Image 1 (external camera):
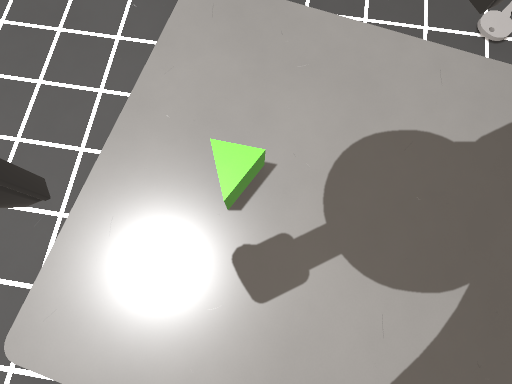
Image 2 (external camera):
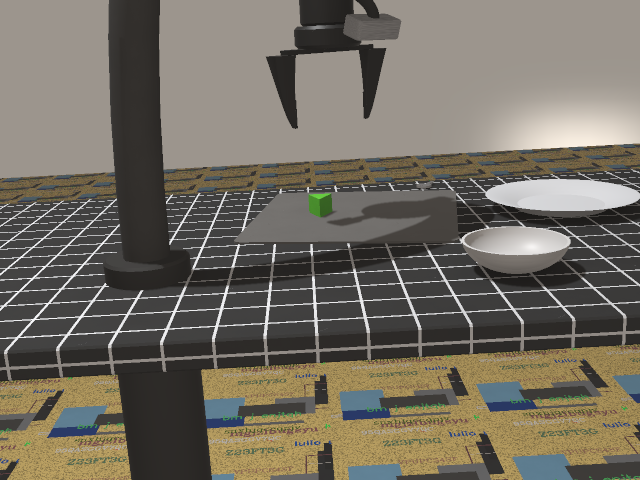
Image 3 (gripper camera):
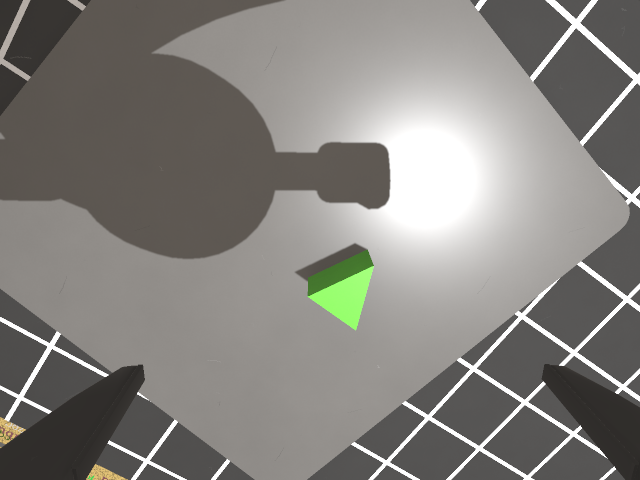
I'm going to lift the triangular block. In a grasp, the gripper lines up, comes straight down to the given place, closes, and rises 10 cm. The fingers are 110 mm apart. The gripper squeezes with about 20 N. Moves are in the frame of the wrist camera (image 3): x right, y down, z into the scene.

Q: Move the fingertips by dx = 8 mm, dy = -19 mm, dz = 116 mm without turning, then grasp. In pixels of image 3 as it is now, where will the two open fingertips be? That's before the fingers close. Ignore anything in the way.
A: (246, 272) and (449, 273)

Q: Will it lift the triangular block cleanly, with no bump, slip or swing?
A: Yes.

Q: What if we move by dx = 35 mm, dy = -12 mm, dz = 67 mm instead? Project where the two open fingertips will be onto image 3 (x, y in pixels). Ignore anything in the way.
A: (290, 297) and (545, 297)

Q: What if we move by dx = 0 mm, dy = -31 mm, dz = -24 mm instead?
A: (100, 264) and (596, 265)

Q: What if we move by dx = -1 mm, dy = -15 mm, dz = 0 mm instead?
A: (141, 315) and (539, 315)

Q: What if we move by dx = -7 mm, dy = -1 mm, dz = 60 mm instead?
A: (186, 325) and (453, 325)

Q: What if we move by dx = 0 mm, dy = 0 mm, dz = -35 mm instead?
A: (71, 426) and (632, 424)

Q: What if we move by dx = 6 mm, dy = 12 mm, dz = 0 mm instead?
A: (164, 417) and (562, 415)

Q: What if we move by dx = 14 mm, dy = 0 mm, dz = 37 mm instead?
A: (223, 341) and (528, 340)
